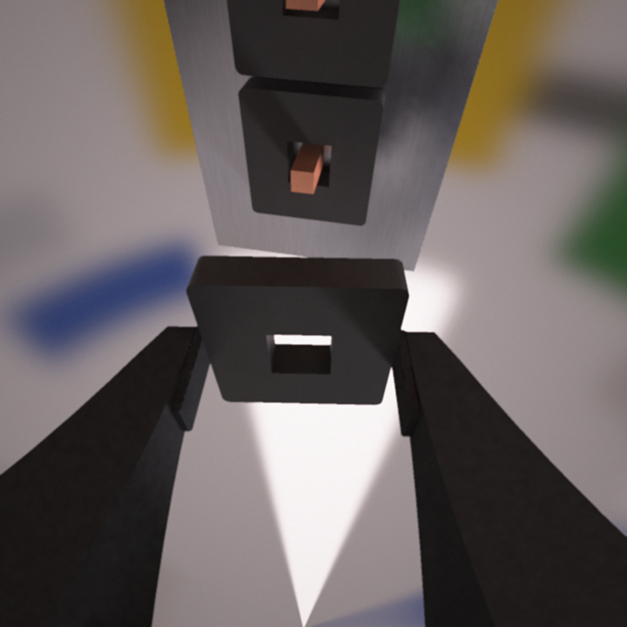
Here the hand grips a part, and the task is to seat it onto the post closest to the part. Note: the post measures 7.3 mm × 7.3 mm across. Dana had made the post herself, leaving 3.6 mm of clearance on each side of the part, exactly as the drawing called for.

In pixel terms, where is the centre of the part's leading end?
[302, 325]
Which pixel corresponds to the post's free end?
[302, 182]
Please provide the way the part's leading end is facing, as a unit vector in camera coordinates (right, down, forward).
[0.02, -0.72, 0.69]
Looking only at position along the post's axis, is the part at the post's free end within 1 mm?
no
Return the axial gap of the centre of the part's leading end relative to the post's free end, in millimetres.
48.9 mm
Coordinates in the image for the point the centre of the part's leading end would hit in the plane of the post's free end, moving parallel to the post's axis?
[330, 212]
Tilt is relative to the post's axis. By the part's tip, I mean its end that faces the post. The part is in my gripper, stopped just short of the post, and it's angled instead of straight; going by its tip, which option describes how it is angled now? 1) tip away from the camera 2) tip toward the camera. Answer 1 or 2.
1
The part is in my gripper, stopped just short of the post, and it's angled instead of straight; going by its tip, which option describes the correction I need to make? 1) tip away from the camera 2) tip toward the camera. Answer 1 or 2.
2
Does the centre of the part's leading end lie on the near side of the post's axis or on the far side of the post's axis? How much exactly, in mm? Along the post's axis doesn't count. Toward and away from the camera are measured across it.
far side, 7.3 mm
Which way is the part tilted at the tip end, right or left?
Left
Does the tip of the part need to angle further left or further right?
Further right
